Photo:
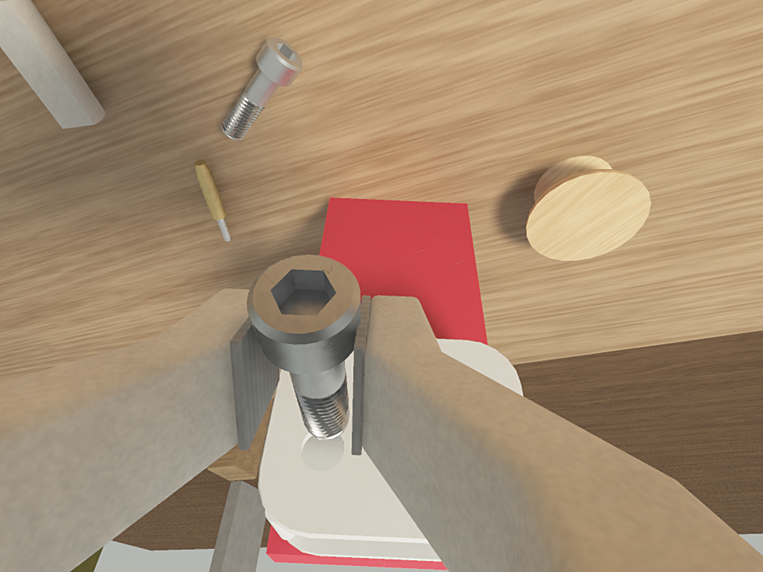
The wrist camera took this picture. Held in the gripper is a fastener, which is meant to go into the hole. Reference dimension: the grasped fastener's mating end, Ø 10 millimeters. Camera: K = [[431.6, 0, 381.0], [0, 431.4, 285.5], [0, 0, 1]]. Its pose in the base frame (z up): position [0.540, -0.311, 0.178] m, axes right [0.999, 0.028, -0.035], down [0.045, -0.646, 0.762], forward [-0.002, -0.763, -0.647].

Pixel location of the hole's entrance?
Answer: (322, 448)

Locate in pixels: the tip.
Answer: (326, 418)

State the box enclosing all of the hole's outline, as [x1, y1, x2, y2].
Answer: [300, 427, 344, 471]

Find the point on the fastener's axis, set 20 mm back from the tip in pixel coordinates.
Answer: (319, 375)

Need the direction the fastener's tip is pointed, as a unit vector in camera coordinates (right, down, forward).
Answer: [-0.03, 0.62, 0.78]

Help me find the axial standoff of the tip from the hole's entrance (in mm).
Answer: 23.4

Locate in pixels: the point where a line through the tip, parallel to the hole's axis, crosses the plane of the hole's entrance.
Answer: (333, 455)

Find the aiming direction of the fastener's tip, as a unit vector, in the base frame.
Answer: [0.00, -1.00, -0.03]

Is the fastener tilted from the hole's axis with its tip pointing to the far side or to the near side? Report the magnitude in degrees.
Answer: 1° to the far side

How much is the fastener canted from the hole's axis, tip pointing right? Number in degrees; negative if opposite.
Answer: 0

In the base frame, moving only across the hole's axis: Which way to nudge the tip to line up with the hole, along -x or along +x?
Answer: -x

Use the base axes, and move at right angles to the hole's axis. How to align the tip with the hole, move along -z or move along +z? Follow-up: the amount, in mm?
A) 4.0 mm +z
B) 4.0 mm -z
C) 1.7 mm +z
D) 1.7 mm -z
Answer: D

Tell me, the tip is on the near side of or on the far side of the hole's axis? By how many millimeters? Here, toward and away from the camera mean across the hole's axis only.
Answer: 2.5 mm to the near side

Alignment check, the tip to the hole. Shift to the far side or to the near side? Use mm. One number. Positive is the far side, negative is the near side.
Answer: 2.5

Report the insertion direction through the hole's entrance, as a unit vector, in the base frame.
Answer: [0.00, -1.00, 0.00]

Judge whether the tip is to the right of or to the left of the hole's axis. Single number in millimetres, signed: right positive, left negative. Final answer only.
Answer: 2.3

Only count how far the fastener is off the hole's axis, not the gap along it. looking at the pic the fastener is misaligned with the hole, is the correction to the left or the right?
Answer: to the left

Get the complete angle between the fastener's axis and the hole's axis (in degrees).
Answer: 2
